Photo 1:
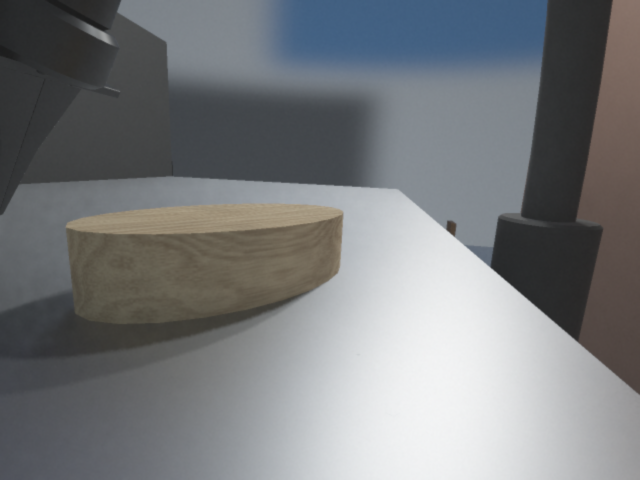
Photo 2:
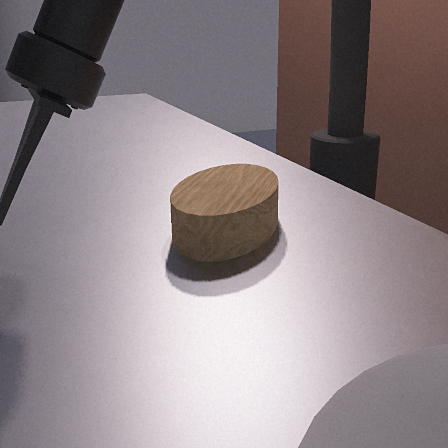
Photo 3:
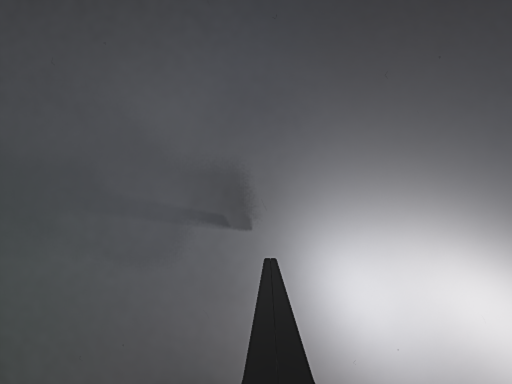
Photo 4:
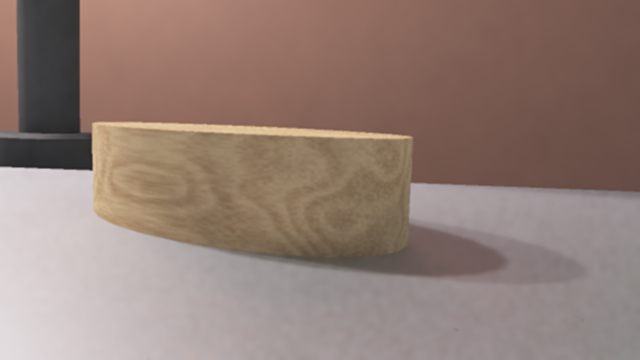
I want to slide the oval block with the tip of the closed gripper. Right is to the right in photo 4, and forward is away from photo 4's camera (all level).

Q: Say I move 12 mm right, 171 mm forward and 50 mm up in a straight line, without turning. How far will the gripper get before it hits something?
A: All the way
